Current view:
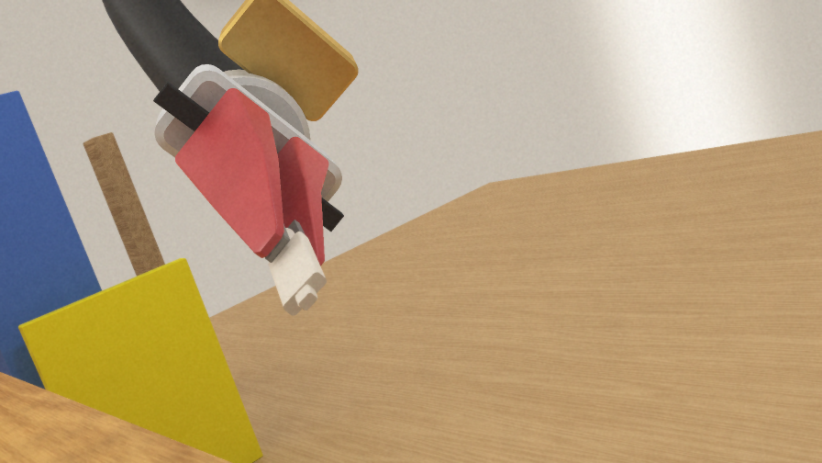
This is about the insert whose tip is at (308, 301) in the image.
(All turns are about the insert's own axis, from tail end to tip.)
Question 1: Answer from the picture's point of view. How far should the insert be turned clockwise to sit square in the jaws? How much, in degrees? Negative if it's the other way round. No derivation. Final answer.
-5
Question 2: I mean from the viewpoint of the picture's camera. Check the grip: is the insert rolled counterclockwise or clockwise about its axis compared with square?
Clockwise
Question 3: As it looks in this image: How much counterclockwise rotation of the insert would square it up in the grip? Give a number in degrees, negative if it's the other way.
5
